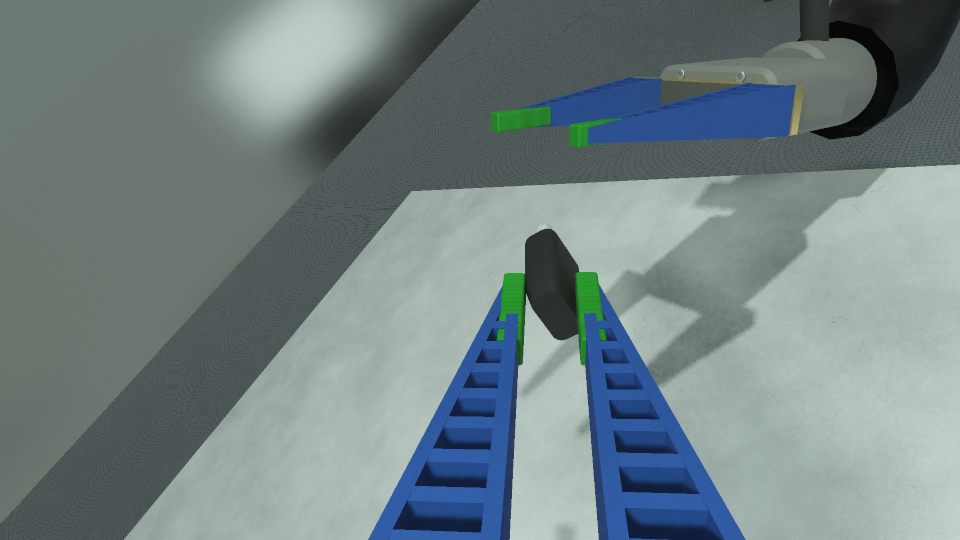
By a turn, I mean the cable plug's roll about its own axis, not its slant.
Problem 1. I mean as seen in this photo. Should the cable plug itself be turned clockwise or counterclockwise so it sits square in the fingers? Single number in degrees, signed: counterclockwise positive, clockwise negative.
-30.0
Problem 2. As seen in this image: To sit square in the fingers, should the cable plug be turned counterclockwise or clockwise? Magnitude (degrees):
clockwise, 30.0°
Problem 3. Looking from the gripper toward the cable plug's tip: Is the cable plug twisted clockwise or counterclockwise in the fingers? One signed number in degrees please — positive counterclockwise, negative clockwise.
30.0
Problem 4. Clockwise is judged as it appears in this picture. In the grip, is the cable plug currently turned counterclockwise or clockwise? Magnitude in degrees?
counterclockwise, 30.0°
